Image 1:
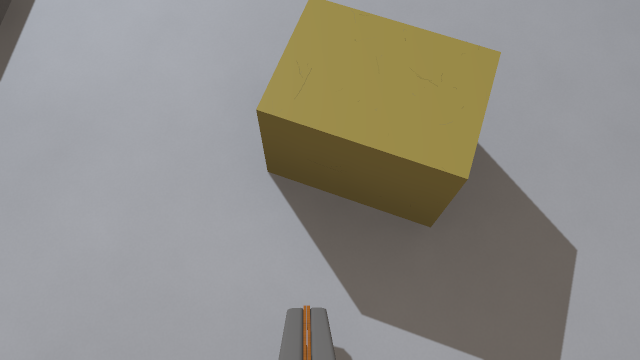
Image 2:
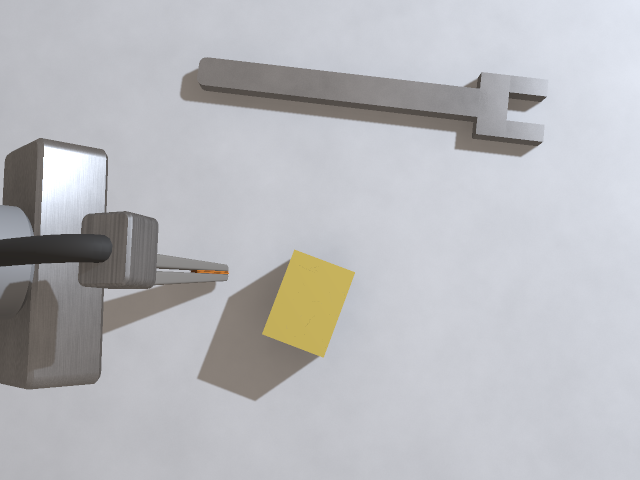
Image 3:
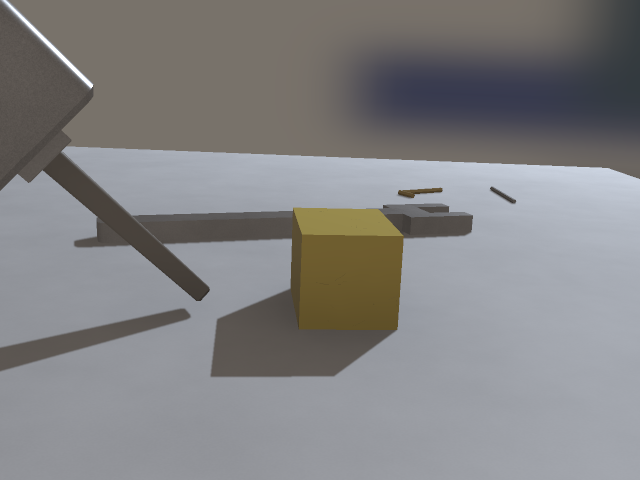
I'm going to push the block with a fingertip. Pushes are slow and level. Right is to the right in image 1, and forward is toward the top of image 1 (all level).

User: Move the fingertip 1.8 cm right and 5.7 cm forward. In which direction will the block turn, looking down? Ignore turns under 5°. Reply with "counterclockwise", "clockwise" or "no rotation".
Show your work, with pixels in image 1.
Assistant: The push goes from (306, 317) to (358, 160).
In image 1, it goes mostly up.
The center of mass is at (373, 117). Projected to the push's height, it's at (368, 137).
The push's line passes through the center of mass.
Pushing up, through the center of mass, slides it with almost no turn.
Answer: no rotation

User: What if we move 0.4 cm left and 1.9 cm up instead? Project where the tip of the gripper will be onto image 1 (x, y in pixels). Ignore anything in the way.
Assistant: (293, 308)

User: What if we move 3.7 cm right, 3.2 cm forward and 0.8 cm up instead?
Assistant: (416, 216)

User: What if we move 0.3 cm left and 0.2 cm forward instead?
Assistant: (298, 310)

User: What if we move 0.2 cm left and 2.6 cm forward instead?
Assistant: (301, 240)

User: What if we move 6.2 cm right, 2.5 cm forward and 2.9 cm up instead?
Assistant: (519, 216)

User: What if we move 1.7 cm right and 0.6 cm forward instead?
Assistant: (358, 299)
